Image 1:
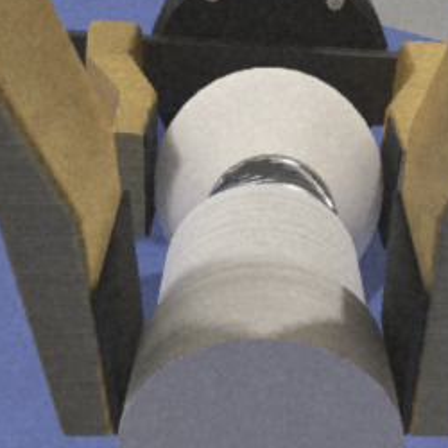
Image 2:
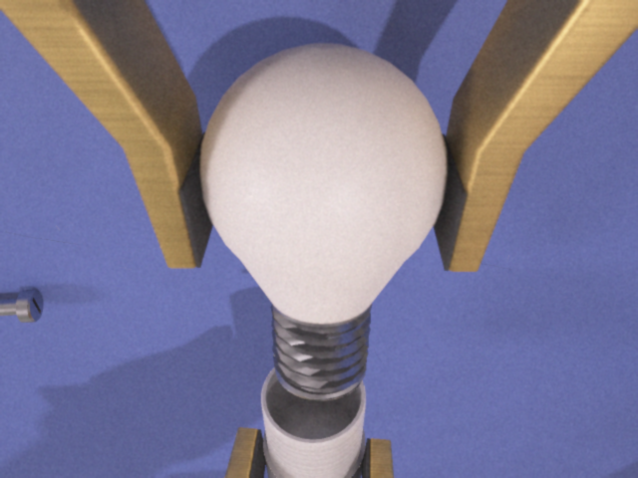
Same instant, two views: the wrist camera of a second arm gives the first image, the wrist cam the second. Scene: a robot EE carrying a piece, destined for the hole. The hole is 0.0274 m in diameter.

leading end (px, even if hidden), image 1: x=272, y=258
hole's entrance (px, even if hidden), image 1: x=261, y=273
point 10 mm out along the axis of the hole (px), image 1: x=261, y=244
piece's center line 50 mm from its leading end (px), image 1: x=268, y=195
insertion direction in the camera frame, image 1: [0.01, 0.58, -0.82]
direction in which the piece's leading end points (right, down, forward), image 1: [0.01, 0.40, -0.92]
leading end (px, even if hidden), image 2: x=320, y=367
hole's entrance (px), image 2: x=313, y=393
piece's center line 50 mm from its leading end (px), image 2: x=322, y=203
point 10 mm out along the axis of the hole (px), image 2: x=313, y=373
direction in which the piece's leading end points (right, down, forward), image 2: [-0.01, 0.87, 0.48]
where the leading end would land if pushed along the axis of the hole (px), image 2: x=320, y=386
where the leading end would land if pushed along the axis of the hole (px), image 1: x=272, y=286
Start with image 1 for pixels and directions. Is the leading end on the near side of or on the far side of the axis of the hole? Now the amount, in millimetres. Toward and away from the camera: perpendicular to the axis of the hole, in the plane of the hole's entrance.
far side, 2.3 mm
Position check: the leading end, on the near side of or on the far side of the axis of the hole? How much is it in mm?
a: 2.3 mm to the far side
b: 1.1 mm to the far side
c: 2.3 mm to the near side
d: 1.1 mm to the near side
a
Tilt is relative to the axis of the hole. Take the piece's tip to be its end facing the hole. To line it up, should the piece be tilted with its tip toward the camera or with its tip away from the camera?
Tilt it 11.7° with its tip away from the camera.
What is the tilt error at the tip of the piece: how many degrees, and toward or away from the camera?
11.7° toward the camera
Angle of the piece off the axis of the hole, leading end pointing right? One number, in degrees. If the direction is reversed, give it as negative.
0.4
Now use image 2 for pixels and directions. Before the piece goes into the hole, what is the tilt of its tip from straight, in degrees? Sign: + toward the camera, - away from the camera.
+11.7°
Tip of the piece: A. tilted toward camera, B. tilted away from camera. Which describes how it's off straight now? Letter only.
A
